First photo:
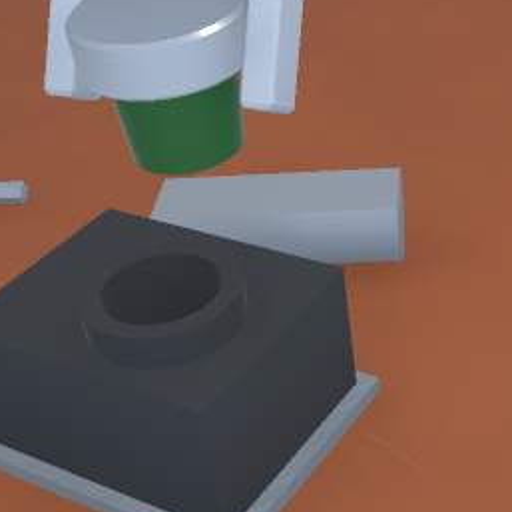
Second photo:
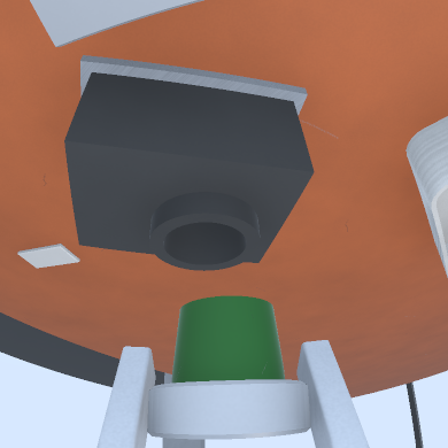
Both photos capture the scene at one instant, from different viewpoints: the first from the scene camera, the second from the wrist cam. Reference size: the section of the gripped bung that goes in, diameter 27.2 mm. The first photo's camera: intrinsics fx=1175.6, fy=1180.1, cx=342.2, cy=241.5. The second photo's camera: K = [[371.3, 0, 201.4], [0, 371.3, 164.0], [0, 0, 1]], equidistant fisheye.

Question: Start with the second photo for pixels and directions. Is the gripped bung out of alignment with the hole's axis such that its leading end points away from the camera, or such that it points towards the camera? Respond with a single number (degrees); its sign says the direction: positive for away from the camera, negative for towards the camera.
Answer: -3
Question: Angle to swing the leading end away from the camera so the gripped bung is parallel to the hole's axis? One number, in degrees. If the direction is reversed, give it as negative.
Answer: 3
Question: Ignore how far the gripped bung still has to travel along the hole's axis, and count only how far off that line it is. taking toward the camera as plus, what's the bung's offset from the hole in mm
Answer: +14 mm
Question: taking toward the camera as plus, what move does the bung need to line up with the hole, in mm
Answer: -14 mm
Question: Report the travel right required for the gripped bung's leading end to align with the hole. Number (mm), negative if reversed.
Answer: -6
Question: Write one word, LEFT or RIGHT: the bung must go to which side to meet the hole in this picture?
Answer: LEFT
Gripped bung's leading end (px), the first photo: (188, 145)
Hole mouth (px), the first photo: (160, 287)
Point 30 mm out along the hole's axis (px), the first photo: (135, 170)
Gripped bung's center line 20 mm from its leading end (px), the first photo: (170, 62)
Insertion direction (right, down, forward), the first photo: [0.10, 0.84, 0.53]
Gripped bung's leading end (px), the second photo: (226, 311)
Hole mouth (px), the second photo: (204, 245)
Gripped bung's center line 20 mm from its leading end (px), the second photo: (228, 386)
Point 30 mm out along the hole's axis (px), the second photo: (205, 331)
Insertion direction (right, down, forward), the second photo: [0.00, -0.73, 0.69]
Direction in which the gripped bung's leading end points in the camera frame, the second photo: [0.00, -0.76, 0.65]
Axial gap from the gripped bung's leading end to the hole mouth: 29 mm
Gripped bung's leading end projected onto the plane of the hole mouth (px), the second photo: (222, 221)
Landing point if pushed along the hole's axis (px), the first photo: (209, 256)
